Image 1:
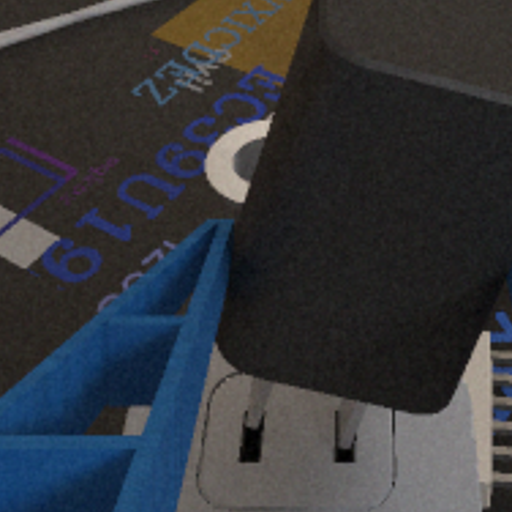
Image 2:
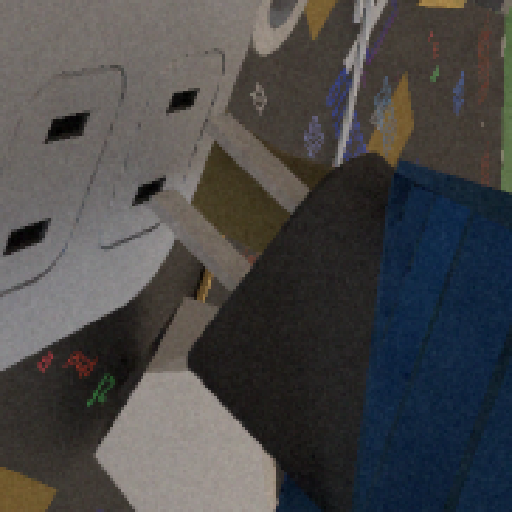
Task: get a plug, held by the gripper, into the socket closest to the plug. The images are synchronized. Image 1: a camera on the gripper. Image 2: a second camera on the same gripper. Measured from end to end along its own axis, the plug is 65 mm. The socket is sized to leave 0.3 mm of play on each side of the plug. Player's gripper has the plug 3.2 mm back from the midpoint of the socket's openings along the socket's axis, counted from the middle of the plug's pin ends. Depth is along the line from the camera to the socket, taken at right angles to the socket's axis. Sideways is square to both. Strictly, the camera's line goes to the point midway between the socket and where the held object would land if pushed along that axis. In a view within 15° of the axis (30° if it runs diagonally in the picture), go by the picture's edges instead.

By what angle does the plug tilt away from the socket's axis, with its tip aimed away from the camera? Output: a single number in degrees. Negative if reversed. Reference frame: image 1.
2
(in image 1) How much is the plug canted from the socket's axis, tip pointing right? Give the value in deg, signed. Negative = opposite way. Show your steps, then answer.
Tip at (298, 418)
50 mm back along its center line: (412, 126)
If it were straight, that would be at (290, 109)
The difference has a component of 121.0 px right
At about 8.29 px/mm, that's 121.0 / 8.29 = 14.6 mm
Its tail end leans asin(14.6 / 50) = 17° that way, so its tip points left
Final answer: -17
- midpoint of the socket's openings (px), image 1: (298, 436)
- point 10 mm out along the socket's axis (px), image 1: (297, 380)
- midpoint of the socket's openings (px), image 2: (166, 146)
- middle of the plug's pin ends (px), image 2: (186, 156)
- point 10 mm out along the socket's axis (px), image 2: (230, 178)
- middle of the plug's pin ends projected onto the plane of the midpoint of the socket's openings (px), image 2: (166, 146)
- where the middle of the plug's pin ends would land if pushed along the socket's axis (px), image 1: (298, 436)
